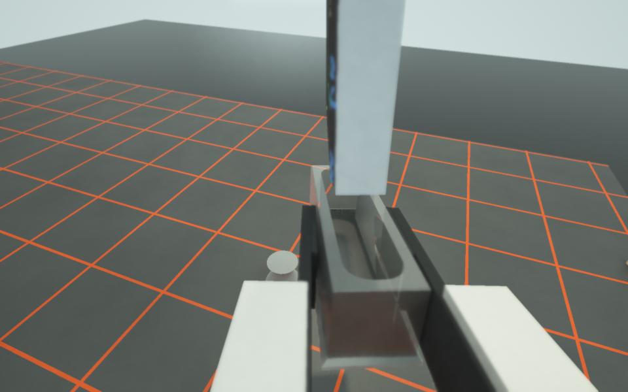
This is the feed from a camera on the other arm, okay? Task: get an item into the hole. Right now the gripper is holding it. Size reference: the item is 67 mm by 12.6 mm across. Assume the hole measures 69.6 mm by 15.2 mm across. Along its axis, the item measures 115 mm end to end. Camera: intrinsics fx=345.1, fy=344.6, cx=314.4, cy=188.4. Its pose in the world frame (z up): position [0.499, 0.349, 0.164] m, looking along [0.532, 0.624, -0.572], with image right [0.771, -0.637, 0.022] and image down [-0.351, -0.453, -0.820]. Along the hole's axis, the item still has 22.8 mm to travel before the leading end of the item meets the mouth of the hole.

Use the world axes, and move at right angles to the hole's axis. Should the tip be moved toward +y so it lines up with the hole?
No

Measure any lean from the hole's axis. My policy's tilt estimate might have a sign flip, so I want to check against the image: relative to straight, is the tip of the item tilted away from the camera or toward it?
The tip is tilted away from the camera.

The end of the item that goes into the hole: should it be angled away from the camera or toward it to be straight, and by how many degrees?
Toward the camera, 6°

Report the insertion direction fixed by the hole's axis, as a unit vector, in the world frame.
[-0.13, -0.12, -0.98]

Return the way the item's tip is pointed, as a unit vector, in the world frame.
[-0.02, -0.08, -1.00]

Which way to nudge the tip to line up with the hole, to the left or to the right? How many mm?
3.2 mm right

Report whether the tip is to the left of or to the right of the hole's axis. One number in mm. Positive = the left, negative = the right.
3.2

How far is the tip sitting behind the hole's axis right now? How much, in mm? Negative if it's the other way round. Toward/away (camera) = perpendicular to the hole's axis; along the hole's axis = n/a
2.1

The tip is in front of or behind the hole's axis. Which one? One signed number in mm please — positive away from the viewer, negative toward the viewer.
2.1

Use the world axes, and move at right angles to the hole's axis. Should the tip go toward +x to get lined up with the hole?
Yes

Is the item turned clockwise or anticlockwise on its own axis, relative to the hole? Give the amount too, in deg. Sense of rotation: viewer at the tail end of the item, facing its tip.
5 degrees clockwise

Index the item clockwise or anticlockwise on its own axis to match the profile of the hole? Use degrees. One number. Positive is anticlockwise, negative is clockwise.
5
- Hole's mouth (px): (352, 207)
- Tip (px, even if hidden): (348, 136)
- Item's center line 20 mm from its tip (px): (351, 66)
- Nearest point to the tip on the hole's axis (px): (359, 138)
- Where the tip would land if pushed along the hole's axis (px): (343, 204)
